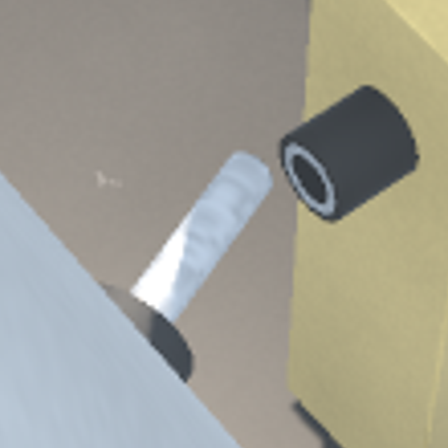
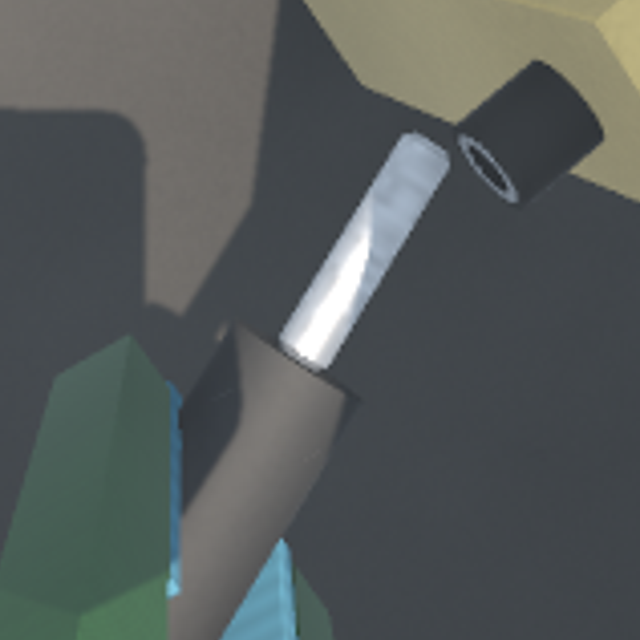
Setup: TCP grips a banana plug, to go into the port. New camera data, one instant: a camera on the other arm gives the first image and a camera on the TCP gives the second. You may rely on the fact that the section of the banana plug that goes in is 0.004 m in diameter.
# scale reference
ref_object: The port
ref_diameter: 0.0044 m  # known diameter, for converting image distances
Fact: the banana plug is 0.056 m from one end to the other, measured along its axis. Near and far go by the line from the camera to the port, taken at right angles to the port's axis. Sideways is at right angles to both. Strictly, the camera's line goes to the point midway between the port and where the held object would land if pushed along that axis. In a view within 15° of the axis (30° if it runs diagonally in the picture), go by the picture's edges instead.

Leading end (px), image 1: (255, 166)
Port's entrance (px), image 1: (310, 179)
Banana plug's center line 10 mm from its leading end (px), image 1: (188, 257)
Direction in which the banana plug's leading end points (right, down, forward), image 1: [0.49, -0.77, 0.40]
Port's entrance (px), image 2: (487, 168)
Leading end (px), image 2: (430, 142)
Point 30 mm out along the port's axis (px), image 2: (164, 441)
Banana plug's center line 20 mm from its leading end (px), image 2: (283, 384)
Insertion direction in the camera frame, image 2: [0.78, -0.59, 0.21]
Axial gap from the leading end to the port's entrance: 2.2 mm
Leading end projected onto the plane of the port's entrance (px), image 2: (453, 123)
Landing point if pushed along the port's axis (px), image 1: (277, 152)

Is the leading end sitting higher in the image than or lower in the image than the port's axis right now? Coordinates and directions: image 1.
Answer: Higher

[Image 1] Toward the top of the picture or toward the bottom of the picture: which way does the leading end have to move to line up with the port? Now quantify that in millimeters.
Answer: 3.1 mm down

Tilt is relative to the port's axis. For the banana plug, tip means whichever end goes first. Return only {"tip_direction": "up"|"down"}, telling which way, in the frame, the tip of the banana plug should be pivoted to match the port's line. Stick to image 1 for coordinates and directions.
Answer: {"tip_direction": "down"}

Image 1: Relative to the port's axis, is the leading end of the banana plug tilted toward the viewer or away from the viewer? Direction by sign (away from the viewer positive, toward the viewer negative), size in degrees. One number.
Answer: 10

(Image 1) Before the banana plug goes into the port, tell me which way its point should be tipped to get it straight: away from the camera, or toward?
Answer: Toward

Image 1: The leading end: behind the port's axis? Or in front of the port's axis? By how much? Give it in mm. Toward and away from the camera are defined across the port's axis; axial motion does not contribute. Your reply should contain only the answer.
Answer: 2.7 mm behind

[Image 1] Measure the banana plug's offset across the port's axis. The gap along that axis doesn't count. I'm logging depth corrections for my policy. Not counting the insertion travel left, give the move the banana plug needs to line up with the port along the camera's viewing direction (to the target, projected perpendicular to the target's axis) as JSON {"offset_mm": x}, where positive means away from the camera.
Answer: {"offset_mm": -2.7}

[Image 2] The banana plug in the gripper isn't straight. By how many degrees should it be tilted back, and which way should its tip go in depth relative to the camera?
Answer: 9°, tip away from the camera

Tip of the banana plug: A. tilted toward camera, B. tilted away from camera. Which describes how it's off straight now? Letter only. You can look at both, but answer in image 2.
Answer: A
